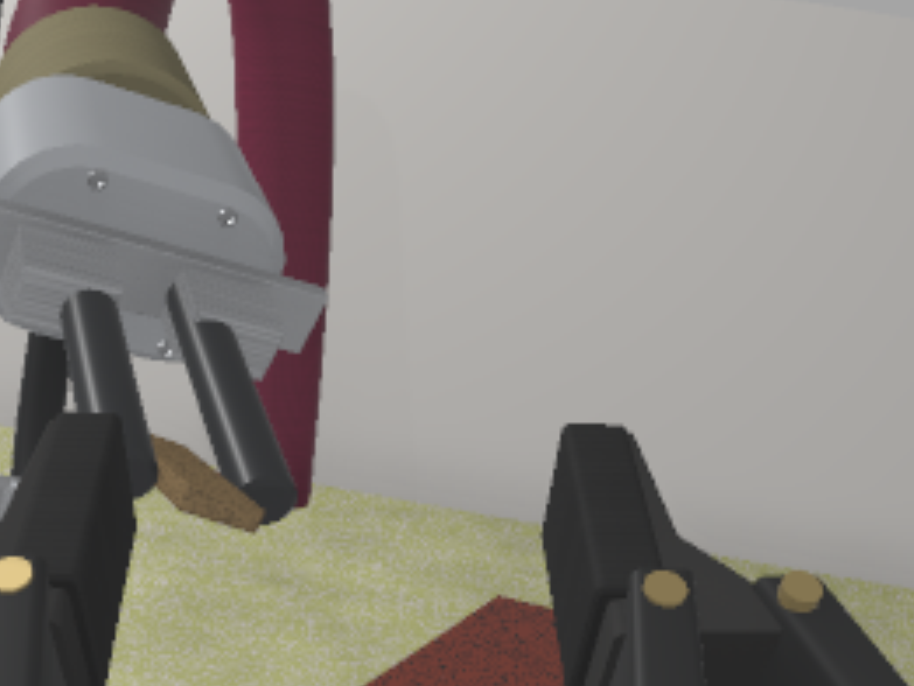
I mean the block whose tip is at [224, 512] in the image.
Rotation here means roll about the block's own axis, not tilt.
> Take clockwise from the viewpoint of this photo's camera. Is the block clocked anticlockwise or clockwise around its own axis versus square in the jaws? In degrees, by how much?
7.1° clockwise

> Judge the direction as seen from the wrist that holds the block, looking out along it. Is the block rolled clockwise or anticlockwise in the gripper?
anticlockwise

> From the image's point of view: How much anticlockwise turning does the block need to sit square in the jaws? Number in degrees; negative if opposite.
7.1
